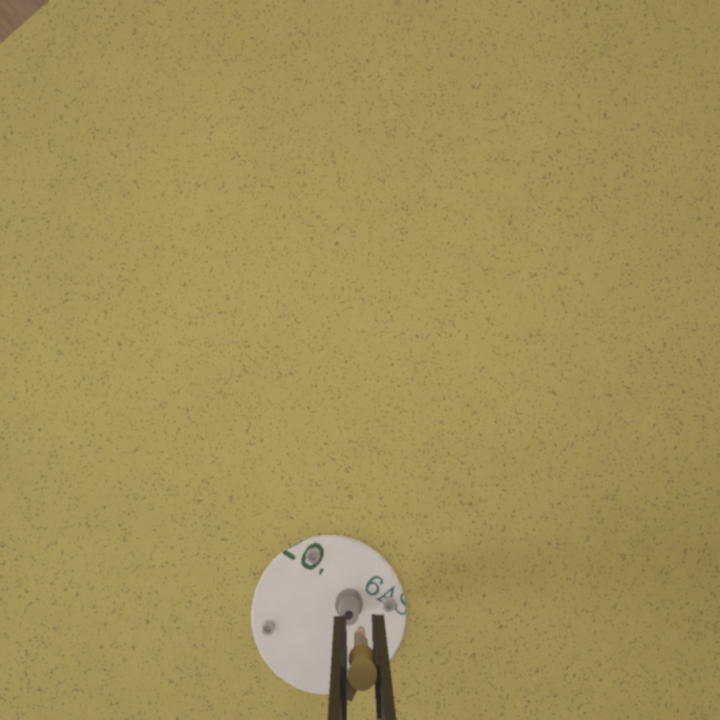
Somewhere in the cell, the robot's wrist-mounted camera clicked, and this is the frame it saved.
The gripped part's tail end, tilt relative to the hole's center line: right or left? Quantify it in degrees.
0°

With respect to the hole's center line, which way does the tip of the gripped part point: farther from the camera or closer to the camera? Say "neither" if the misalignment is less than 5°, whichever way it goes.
Farther

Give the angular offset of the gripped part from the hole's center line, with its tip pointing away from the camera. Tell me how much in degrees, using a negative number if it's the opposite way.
13

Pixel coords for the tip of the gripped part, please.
(360, 630)

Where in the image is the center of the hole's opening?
(348, 615)

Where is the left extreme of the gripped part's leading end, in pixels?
(356, 630)

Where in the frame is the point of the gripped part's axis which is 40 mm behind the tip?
(362, 671)

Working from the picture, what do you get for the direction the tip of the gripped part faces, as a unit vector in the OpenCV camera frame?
[-0.01, 0.27, 0.96]

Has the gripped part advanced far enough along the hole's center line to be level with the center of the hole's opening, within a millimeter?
No

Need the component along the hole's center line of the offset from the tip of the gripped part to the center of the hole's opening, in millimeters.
11.9 mm

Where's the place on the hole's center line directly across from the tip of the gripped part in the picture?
(348, 630)

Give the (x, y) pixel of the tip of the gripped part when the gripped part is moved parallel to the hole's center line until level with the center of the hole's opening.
(360, 615)

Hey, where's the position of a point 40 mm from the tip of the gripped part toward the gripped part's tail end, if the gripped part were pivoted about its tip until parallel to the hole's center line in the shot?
(363, 701)

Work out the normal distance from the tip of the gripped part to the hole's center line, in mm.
4.9 mm
